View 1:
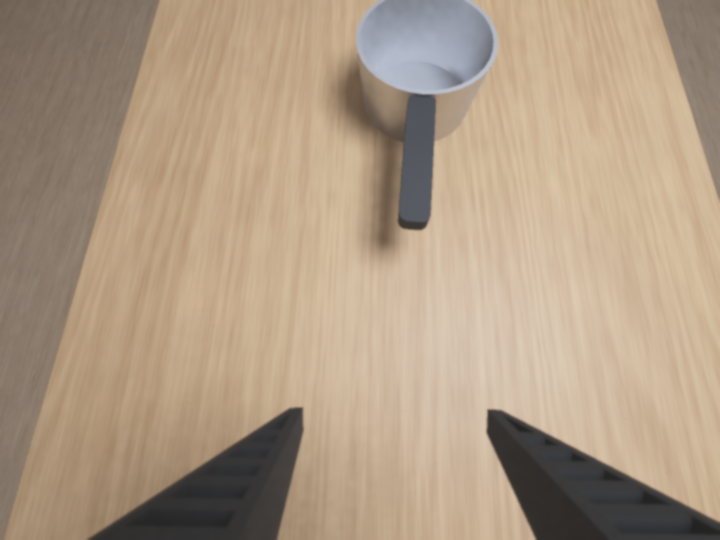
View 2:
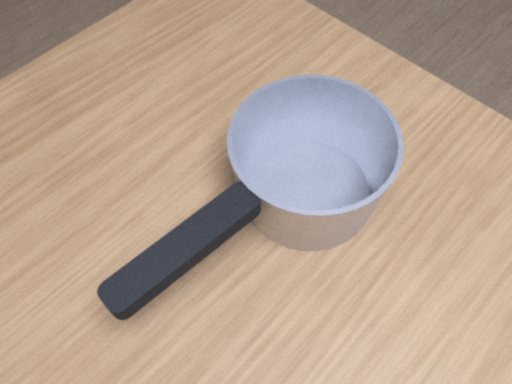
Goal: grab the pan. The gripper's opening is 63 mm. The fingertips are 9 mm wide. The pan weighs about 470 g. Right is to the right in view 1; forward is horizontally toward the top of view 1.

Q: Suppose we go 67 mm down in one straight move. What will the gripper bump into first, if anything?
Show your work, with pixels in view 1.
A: Path of the gripper's tip: [394, 420] to [385, 411]
Height above the table: 156 mm to 90 mm
Nothing is in the way.
Answer: Nothing
